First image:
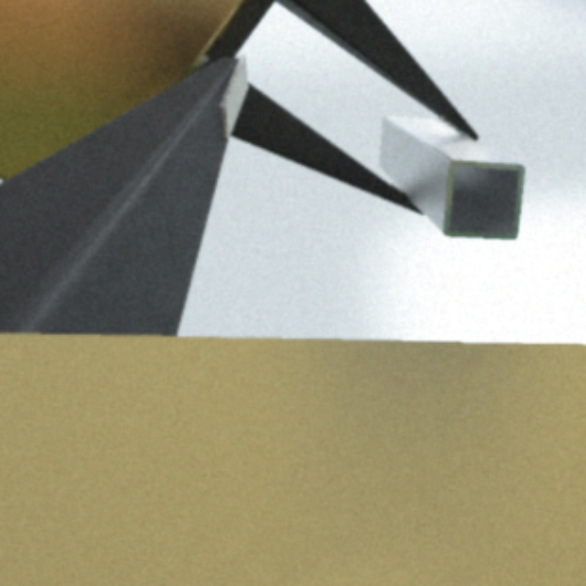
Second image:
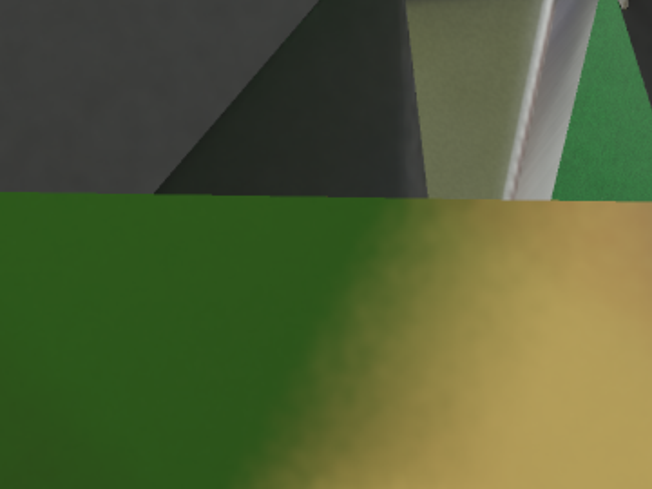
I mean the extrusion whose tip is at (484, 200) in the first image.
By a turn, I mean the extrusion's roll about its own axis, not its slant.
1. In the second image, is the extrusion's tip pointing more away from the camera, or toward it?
away

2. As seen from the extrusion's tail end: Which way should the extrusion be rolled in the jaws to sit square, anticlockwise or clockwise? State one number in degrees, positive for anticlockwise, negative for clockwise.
32

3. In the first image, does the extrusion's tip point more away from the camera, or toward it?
toward
